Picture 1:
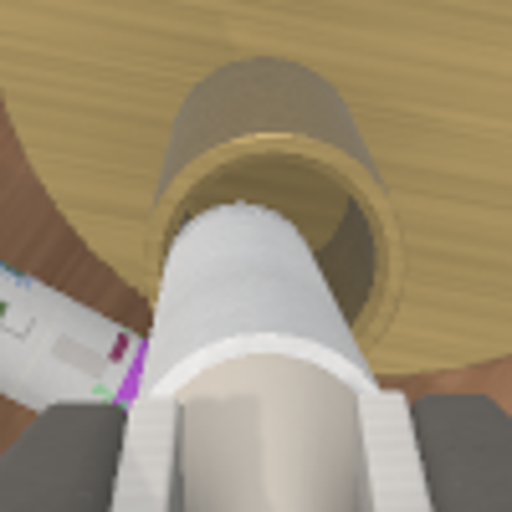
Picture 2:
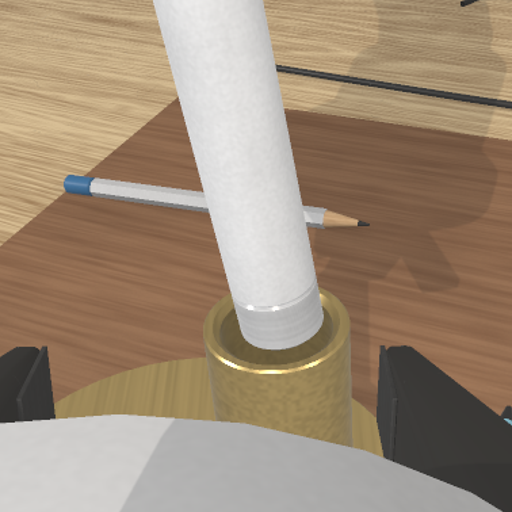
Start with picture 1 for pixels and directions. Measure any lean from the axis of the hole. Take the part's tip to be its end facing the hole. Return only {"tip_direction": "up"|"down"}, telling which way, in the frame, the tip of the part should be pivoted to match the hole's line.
{"tip_direction": "up"}

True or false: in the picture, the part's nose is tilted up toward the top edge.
False

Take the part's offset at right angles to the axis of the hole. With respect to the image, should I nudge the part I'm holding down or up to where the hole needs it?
up

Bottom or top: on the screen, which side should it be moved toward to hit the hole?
top

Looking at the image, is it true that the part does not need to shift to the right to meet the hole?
No

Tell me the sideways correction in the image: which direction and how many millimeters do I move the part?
Right, 4 mm

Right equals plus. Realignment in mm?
4 mm
